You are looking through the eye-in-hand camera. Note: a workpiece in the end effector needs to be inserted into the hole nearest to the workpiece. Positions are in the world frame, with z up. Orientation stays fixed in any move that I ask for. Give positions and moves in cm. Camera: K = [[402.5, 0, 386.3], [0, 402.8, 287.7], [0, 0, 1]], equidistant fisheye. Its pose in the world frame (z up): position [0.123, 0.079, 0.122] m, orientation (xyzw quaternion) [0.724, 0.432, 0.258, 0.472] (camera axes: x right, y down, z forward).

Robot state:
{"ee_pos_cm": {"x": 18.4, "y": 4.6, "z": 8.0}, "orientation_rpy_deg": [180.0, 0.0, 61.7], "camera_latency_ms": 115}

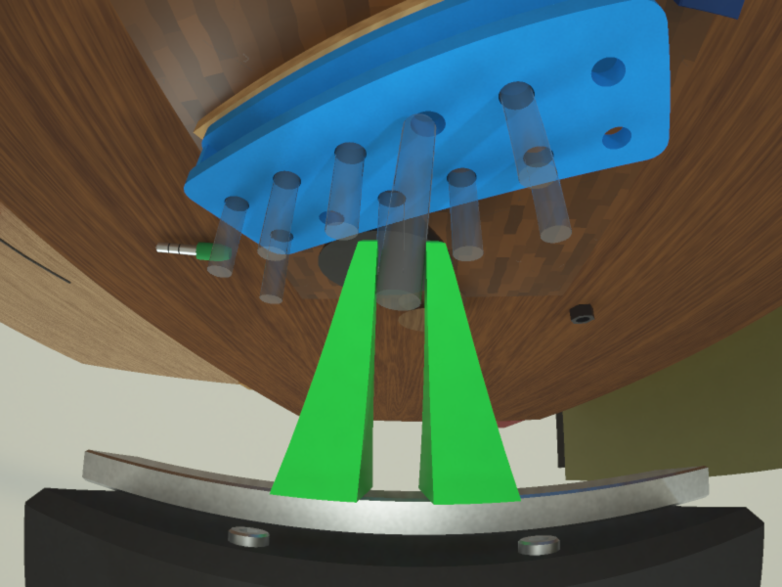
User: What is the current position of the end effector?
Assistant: {"x": 18.4, "y": 4.6, "z": 8.0}
